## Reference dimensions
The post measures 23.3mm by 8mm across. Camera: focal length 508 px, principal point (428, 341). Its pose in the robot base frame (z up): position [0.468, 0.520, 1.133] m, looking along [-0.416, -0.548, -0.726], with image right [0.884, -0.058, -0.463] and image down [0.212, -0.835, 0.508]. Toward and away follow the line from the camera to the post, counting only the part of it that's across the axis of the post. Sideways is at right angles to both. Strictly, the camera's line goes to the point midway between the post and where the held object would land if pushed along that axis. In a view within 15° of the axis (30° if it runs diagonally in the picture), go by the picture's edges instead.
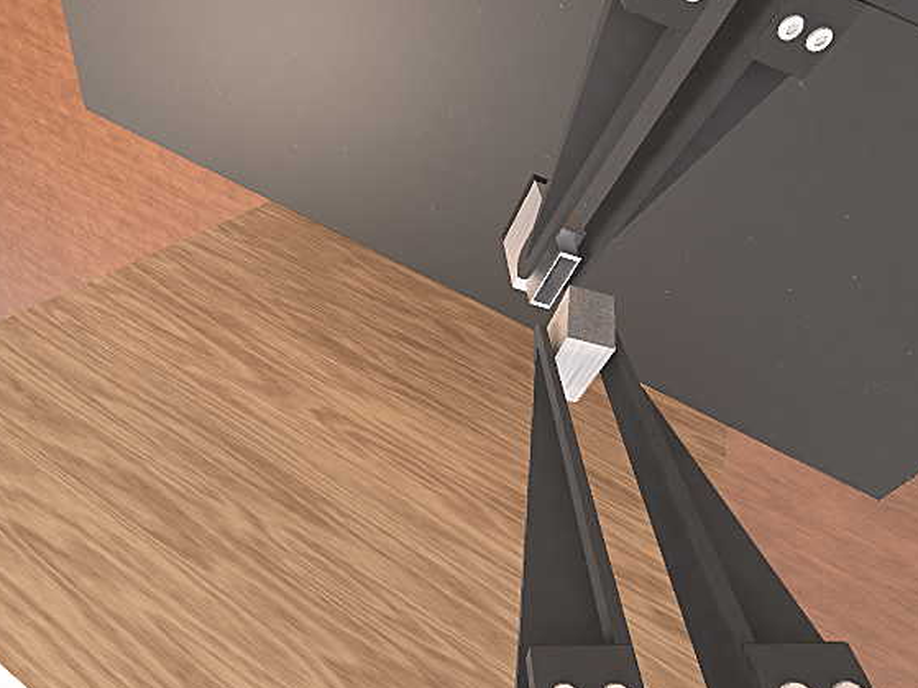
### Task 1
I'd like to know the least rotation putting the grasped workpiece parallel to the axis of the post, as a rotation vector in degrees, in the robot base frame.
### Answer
[-7, 12, 6]
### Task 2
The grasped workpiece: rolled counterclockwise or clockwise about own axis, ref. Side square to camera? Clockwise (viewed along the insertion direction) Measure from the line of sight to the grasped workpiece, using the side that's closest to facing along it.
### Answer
clockwise
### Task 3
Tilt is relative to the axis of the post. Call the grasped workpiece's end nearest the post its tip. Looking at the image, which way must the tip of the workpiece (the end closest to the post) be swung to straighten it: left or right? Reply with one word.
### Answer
left
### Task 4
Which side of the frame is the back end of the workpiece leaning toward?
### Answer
Left
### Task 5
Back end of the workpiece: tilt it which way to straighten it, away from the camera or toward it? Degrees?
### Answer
Toward the camera, 4°
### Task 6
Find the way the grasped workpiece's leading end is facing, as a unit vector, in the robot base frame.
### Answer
[-0.23, 0.29, -0.93]
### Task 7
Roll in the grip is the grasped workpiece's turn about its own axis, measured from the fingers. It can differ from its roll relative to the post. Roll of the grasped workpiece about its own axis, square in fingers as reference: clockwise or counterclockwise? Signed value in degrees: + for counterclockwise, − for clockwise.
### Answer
-10
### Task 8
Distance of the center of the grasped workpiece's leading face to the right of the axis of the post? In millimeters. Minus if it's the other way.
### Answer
2.1
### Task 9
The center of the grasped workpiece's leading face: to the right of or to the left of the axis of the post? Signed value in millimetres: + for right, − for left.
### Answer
2.1
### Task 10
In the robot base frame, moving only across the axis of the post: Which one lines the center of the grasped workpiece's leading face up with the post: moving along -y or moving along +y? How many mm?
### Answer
3.0 mm -y
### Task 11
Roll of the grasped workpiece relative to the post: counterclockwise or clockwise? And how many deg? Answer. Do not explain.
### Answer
10 degrees counterclockwise
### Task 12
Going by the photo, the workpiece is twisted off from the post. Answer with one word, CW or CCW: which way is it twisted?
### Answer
CCW
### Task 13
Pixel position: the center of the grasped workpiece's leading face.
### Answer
(574, 320)
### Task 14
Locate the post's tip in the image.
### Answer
(554, 281)
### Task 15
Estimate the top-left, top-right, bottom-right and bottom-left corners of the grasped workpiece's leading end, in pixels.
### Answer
(569, 284), (614, 295), (577, 351), (539, 342)
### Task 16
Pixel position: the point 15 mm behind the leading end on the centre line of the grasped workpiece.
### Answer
(572, 357)
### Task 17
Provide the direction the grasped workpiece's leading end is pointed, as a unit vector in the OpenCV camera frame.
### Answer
[0.20, -0.77, 0.61]
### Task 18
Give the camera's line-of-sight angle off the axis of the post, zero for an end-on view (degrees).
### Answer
37
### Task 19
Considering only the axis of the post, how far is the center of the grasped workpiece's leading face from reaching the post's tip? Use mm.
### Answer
25.7 mm
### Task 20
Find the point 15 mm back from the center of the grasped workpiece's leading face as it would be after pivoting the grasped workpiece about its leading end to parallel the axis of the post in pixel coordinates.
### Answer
(584, 352)
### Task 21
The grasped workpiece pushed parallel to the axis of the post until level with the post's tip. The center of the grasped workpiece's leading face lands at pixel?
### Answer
(558, 274)
